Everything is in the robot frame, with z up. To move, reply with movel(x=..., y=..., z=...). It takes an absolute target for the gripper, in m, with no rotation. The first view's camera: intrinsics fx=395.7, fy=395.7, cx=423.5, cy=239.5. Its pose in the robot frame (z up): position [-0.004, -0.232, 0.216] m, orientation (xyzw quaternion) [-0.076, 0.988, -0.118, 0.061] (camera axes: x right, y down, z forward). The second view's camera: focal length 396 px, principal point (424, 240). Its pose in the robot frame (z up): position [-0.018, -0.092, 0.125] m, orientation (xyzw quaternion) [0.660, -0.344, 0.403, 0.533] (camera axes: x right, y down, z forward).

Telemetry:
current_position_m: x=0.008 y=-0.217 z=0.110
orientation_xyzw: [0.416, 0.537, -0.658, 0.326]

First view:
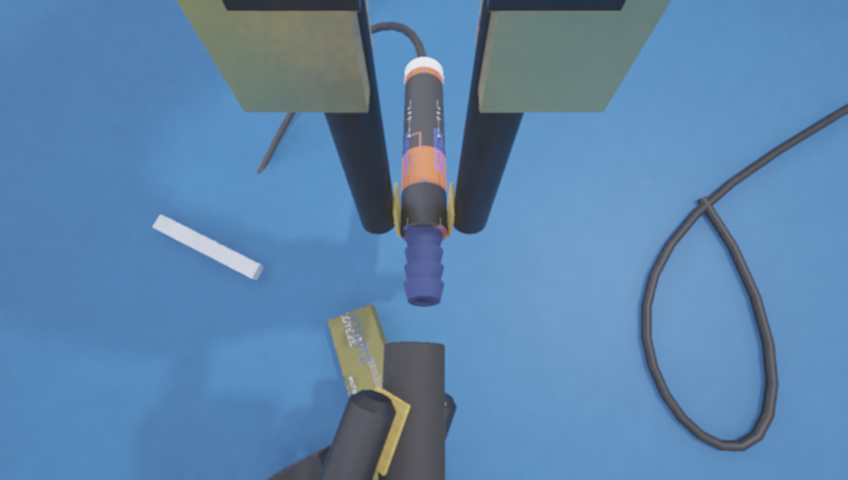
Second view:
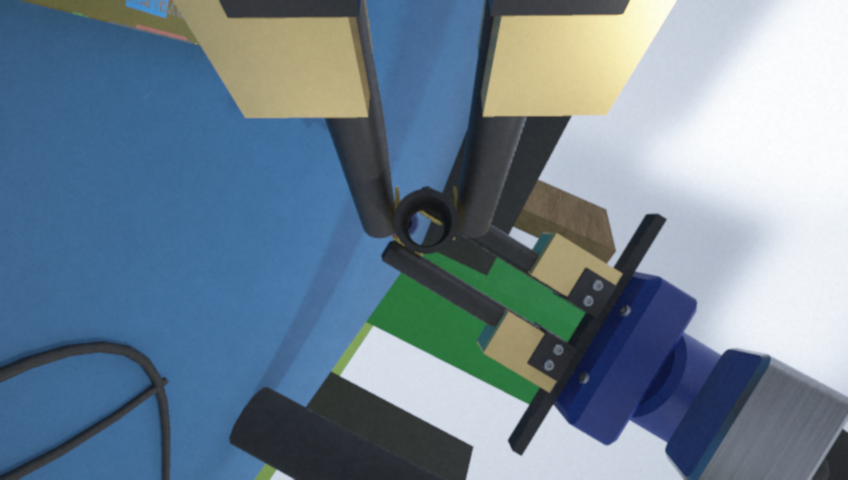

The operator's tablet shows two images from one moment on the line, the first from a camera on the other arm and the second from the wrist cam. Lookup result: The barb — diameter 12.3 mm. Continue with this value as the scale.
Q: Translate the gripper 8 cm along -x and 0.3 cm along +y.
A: movel(x=-0.072, y=-0.214, z=0.110)
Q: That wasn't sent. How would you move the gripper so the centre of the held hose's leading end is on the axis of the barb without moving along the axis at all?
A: movel(x=0.006, y=-0.216, z=0.104)
